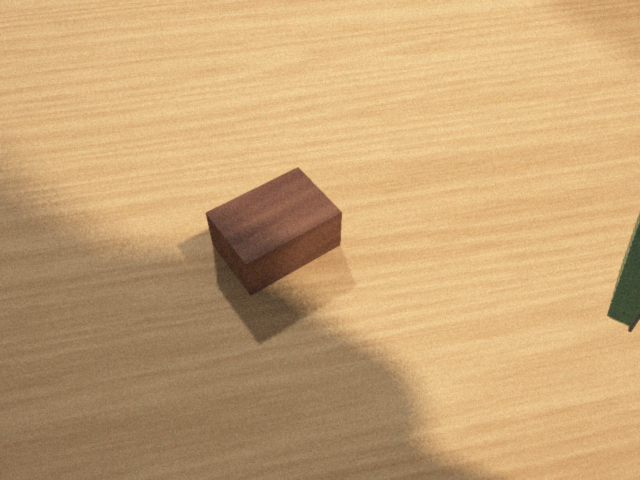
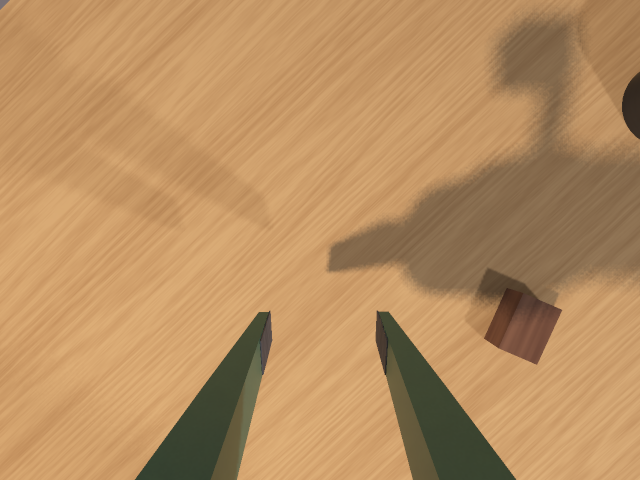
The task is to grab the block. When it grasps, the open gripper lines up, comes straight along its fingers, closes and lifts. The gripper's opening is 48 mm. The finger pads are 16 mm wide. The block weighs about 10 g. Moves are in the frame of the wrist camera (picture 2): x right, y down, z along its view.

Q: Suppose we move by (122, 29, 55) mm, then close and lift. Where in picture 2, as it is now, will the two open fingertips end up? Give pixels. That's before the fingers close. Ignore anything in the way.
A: (477, 347) and (554, 347)

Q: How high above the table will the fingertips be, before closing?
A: 10 mm

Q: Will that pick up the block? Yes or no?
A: Yes
